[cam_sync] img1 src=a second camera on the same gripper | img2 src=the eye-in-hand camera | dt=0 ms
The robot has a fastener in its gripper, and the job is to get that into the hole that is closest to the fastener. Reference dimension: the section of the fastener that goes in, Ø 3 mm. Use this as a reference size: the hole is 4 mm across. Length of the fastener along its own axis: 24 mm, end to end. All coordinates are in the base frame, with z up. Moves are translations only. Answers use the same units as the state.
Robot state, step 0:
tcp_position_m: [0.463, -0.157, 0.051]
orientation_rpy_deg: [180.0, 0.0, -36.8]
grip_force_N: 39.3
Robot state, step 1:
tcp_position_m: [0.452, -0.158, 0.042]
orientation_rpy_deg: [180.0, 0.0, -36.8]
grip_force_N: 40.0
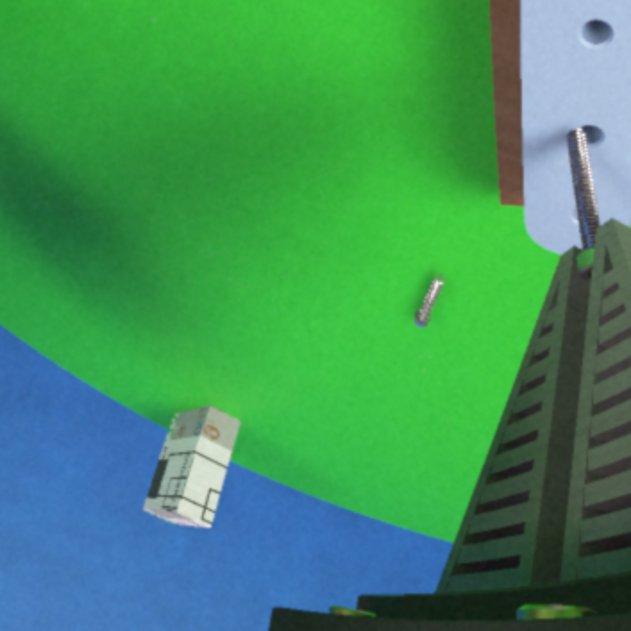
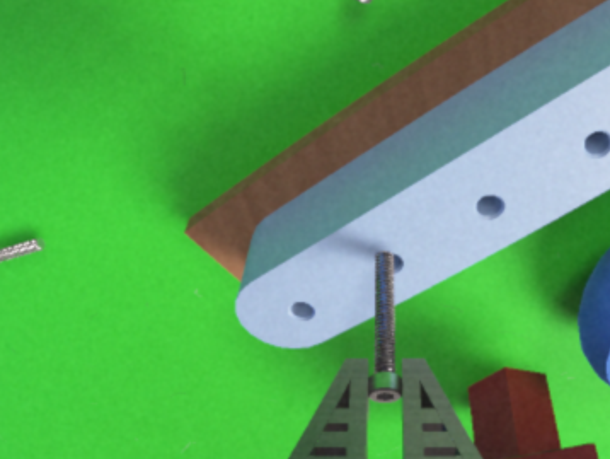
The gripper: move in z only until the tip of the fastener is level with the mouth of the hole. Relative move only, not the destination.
[0.000, 0.000, 0.000]

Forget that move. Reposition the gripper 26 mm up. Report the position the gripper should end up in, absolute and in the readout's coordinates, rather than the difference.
[0.452, -0.158, 0.068]

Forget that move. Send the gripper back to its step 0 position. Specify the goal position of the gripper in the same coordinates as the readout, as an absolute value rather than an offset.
[0.463, -0.157, 0.051]
